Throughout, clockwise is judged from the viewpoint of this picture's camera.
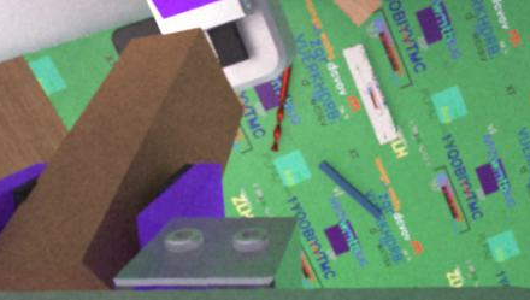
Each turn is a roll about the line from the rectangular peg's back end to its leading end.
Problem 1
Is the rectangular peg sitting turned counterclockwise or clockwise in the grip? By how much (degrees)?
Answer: counterclockwise, 12°
